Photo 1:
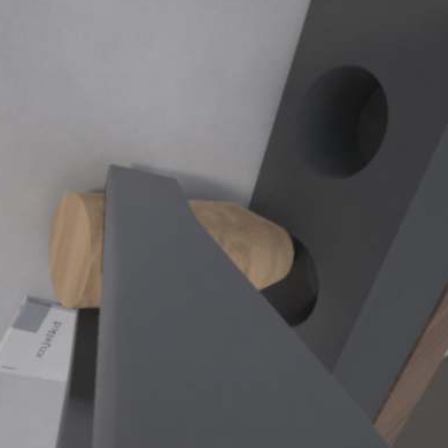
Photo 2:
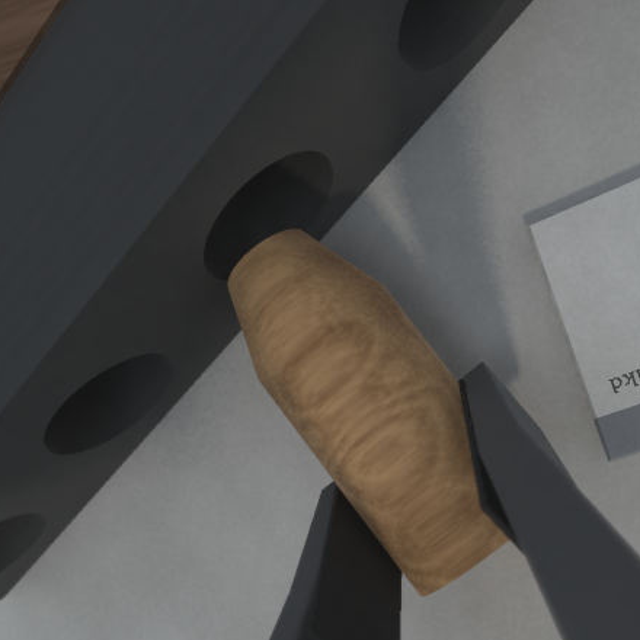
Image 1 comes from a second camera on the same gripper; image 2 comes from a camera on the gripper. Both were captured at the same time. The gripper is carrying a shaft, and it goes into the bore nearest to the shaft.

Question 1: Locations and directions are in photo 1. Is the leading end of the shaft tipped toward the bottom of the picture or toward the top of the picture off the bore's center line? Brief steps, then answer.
Leading end at (271, 253)
50 mm back along its center line: (104, 250)
If it were straight, that would be at (102, 269)
The difference has a component of 18.9 px toward the top of the picture
At about 4.36 px/mm, that's 18.9 / 4.36 = 4.3 mm
Its rear end leans asin(4.3 / 50) = 5° that way, so its leading end points toward the bottom of the picture
=> down

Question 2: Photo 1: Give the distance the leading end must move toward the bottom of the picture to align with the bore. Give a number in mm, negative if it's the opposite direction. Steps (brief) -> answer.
Leading end at (271, 253), bore at (281, 279)
Gap along the axis ≈ 2.3 mm
Pushed straight in, it lands at (277, 252)
Its miss has a component of 27.1 px toward the top of the picture
Scale that way ≈ 3.69 px/mm
Offset = 27.1 / 3.69 = 7.3 mm
=> 7.3

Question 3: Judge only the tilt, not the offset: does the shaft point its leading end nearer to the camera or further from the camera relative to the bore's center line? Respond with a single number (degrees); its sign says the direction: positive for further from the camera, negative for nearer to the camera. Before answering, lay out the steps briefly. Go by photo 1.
If it were straight, the shaft would be seen about 48° from end-on
It's seen about 46° from end-on
Its rear end leans 48 - 46 = 2° nearer to the camera, so its leading end points further from the camera
=> 2

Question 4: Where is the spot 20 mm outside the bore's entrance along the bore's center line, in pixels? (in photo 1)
(220, 287)

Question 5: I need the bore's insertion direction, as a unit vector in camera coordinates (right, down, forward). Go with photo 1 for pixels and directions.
[0.91, -0.07, 0.40]

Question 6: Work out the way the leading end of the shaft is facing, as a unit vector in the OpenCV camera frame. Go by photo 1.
[0.90, 0.02, 0.43]

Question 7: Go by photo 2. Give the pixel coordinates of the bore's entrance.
(270, 219)

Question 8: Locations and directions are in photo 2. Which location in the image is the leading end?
(267, 261)

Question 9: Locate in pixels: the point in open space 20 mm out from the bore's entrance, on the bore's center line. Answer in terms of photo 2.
(353, 310)

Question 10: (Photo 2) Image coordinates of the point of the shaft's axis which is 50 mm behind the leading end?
(450, 503)

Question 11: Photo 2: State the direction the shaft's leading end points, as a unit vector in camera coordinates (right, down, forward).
[-0.60, -0.80, 0.05]

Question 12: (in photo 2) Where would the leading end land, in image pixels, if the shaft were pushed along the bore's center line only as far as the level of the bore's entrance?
(258, 252)
